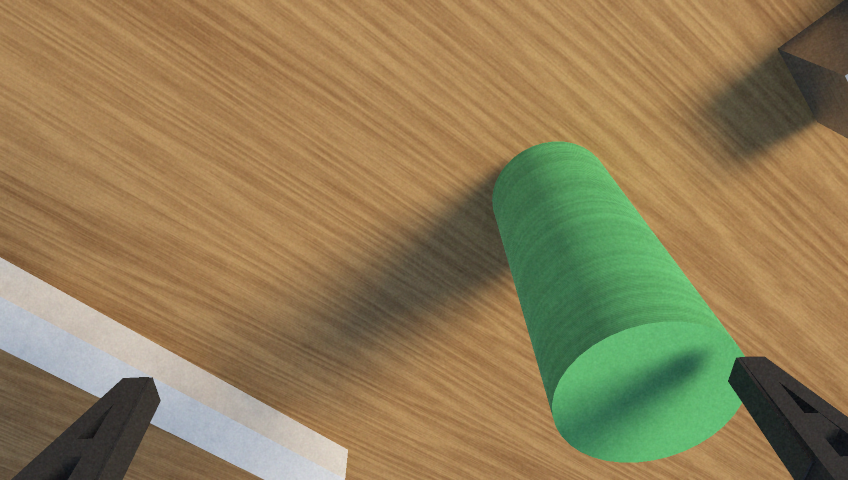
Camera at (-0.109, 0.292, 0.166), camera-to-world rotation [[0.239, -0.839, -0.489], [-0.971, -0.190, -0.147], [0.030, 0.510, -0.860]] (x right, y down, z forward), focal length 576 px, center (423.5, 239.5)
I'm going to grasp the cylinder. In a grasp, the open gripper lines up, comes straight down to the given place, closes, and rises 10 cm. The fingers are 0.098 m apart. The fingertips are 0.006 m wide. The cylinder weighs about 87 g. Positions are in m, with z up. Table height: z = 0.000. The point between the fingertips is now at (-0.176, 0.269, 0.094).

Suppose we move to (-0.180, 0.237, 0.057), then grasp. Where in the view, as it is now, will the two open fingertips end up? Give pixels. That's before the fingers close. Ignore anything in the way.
(354, 306) and (765, 293)

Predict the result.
It's held firmly, and lifts cleanly.

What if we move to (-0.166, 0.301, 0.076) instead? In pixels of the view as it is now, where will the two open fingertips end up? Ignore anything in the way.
(8, 249) and (555, 233)
